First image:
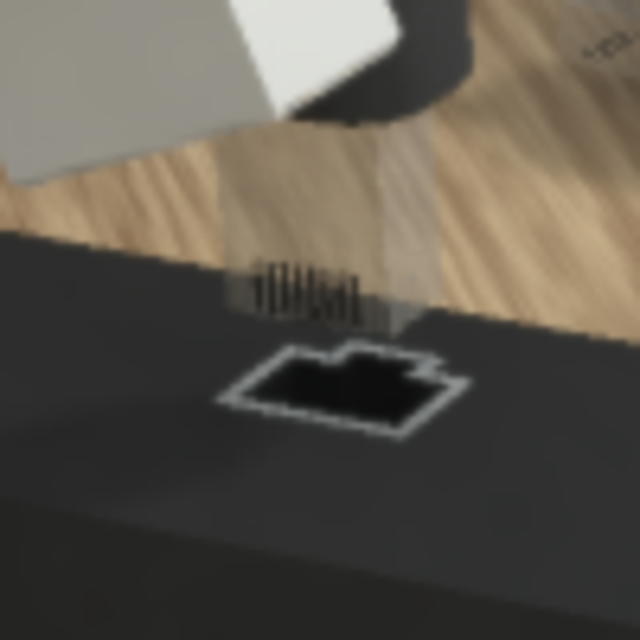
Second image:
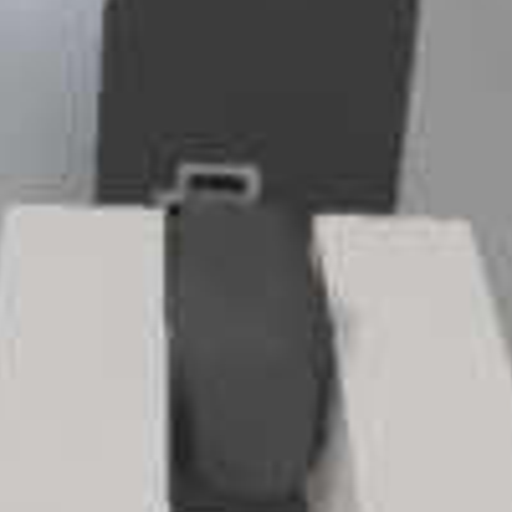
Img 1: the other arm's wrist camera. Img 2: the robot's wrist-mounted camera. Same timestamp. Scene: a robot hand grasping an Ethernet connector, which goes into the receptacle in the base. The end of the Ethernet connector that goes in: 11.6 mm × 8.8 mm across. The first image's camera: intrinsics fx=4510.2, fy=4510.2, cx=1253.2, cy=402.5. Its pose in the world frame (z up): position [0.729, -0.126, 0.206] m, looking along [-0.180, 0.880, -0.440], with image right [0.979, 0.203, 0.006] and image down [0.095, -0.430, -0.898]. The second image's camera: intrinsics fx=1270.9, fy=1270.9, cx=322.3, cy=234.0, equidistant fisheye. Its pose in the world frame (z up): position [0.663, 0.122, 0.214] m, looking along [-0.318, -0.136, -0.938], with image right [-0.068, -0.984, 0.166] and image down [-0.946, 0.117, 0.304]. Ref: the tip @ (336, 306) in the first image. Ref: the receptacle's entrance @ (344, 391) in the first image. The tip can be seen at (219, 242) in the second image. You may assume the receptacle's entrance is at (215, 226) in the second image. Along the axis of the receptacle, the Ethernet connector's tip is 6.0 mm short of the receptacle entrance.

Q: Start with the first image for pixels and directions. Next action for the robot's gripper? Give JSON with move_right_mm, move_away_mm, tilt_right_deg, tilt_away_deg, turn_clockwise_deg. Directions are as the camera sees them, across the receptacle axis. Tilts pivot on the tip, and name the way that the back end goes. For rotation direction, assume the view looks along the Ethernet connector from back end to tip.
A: {"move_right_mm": 0.0, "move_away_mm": 0.0, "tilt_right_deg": -1, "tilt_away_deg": -2, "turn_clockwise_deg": 1}
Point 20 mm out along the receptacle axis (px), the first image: (317, 100)
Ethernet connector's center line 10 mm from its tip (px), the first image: (324, 158)
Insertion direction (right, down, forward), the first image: [-0.01, 0.90, 0.44]
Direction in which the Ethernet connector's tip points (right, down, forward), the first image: [-0.01, 0.91, 0.41]
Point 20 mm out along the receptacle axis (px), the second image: (232, 288)
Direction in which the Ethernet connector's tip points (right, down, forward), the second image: [-0.14, -0.31, 0.94]
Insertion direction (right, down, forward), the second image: [-0.17, -0.30, 0.94]
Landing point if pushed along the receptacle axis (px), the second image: (215, 225)
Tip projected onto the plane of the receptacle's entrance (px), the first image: (344, 391)
